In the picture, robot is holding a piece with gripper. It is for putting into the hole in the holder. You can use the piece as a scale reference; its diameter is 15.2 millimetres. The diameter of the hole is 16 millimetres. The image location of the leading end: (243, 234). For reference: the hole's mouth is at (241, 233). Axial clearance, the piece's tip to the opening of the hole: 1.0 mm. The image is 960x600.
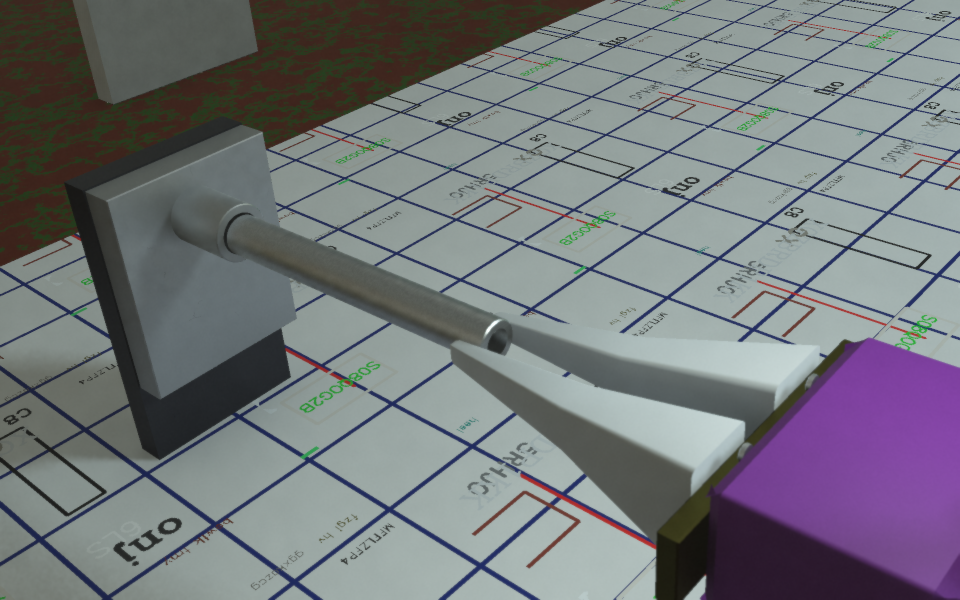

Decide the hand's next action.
It's lined up and straight, so guide it straight in.

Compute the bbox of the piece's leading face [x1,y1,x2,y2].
[226, 214, 260, 254]

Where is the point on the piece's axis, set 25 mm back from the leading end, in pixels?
(288, 253)

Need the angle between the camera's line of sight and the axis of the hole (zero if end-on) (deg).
42°

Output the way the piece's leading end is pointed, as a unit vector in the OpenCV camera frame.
[-0.76, -0.30, 0.58]

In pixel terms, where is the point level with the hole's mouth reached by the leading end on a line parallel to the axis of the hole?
(242, 233)

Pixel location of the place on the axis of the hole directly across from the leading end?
(243, 234)

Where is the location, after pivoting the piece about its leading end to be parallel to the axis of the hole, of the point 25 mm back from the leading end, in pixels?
(288, 253)

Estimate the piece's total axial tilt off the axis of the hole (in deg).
0°
